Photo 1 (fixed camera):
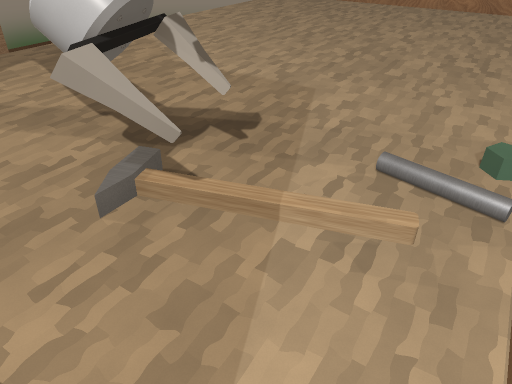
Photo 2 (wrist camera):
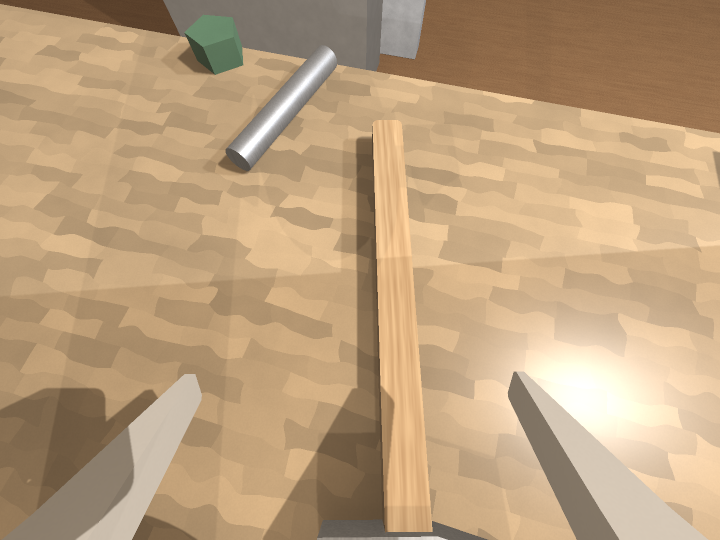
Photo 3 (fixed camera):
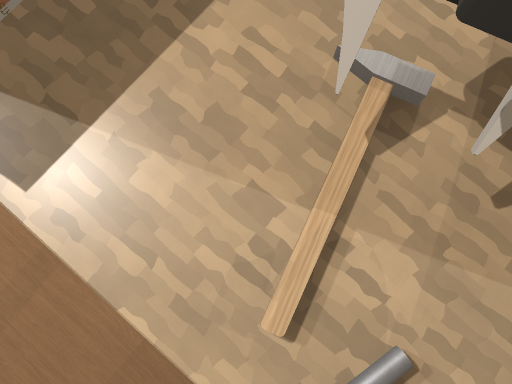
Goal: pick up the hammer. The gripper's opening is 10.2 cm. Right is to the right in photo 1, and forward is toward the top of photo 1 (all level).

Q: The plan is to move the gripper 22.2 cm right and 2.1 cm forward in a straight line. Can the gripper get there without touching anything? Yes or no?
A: Yes
